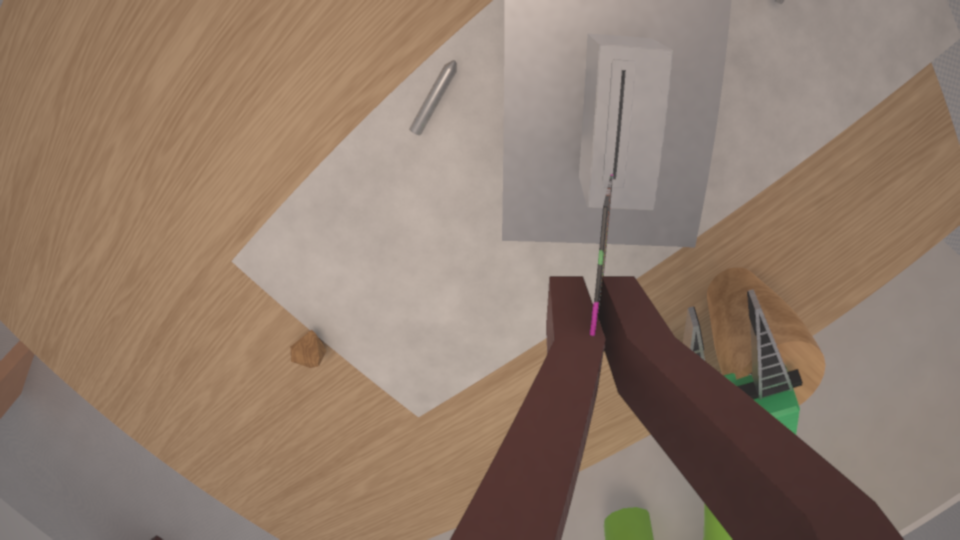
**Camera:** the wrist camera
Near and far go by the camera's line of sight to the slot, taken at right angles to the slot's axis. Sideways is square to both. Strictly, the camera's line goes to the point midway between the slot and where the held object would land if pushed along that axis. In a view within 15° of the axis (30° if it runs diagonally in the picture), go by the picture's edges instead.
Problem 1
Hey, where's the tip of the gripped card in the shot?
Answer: (605, 251)

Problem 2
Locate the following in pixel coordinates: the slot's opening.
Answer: (619, 126)

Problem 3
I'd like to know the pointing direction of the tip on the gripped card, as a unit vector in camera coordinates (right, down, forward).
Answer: [0.25, -0.24, 0.94]

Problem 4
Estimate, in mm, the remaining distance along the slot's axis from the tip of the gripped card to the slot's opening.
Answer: 86.5 mm

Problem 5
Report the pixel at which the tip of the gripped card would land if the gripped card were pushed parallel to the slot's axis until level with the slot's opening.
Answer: (580, 165)

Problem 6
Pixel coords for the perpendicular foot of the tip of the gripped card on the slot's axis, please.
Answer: (661, 199)

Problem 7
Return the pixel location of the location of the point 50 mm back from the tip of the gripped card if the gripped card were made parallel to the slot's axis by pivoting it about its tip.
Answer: (628, 341)

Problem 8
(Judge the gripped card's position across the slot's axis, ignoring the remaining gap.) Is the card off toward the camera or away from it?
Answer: away

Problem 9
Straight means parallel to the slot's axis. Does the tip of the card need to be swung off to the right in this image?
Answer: No.

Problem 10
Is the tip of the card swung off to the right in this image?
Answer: Yes.

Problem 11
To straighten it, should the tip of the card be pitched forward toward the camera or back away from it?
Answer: The tip should be pitched forward toward the camera.
